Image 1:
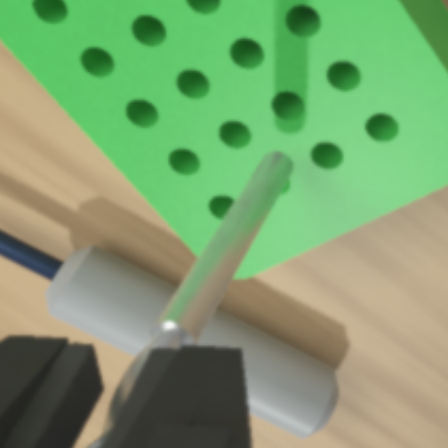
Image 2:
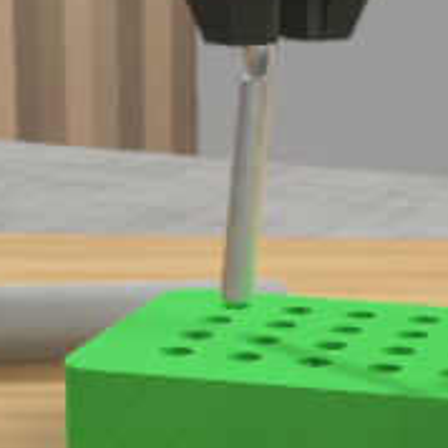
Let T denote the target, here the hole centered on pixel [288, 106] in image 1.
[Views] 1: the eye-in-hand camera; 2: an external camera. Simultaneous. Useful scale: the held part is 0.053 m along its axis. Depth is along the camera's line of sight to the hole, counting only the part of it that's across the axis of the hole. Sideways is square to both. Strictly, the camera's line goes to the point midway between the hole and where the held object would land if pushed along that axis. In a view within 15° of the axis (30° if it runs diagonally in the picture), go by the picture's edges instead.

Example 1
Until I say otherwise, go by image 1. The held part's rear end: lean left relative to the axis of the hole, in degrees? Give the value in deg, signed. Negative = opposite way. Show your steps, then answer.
Leading end at (279, 162)
20 mm back along its center line: (194, 303)
If it were straight, that would be at (217, 311)
The difference has a component of 24.4 px left
At about 12.46 px/mm, that's 24.4 / 12.46 = 2.0 mm
Its rear end leans asin(2.0 / 20) = 6° that way, so its leading end points right
Answer: 6

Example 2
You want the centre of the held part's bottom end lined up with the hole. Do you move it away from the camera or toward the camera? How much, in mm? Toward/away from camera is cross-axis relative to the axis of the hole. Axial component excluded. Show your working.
Image 1: leading end at (279, 162), hole at (288, 106)
Image 2: leading end at (235, 301), hole at (262, 340)
Let g be the gap along the axis, d the offset away from image 1's camera, and s the offset to the right in image 1
s ≈ 1.5 mm
In image 1 it looks 5.8 mm out along the axis: 0.57 g + 0.82 d - 0.01 s = 5.8
In image 2 it looks 4.1 mm out along the axis: 0.97 g + 0.23 d - 0.08 s = 4.1
Solving: g = 3.2 mm, d = 4.9 mm
Answer: toward, 4.9 mm
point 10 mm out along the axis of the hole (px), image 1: (263, 161)
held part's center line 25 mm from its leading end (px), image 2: (257, 66)
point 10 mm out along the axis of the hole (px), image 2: (263, 247)
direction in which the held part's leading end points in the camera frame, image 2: [-0.11, 0.96, 0.26]
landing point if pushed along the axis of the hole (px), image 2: (235, 330)
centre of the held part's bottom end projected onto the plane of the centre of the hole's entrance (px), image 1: (286, 145)
